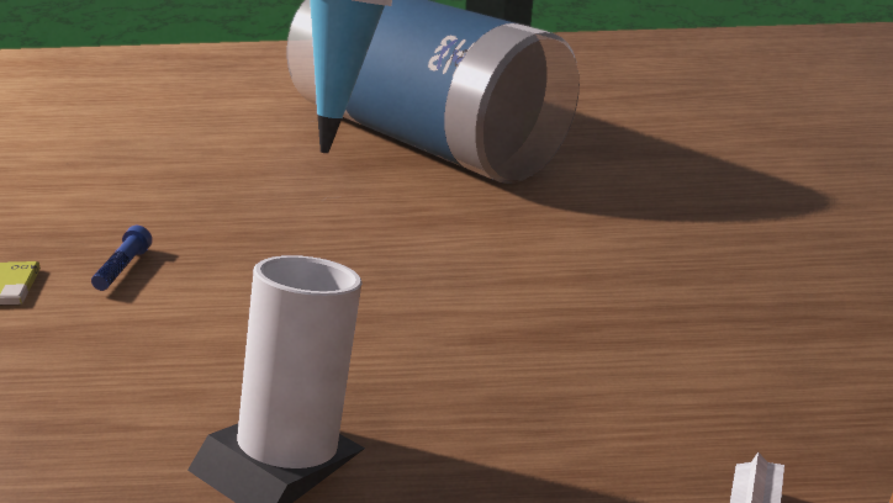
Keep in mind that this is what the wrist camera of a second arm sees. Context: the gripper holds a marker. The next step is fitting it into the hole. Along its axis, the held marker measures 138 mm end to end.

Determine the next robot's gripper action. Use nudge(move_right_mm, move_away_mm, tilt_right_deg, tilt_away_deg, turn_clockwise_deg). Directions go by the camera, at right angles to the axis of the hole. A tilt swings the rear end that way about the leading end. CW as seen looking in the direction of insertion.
nudge(-0.3, -4.7, -1, -2, 0)

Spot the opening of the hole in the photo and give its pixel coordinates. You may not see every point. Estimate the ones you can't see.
(308, 273)

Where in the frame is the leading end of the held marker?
(324, 152)

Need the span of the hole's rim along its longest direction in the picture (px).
90 px

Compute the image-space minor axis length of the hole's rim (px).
30 px

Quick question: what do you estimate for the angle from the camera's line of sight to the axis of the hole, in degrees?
71°

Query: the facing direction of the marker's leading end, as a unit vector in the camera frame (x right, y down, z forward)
[-0.16, 0.91, 0.38]

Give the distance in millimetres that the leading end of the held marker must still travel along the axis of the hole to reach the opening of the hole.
26.7 mm

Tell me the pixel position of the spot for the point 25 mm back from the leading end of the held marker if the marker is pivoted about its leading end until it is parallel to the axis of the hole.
(339, 33)

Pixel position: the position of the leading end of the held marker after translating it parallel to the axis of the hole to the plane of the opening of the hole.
(310, 267)

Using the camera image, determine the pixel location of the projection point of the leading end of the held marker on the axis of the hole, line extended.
(322, 156)

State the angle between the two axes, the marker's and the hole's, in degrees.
2°
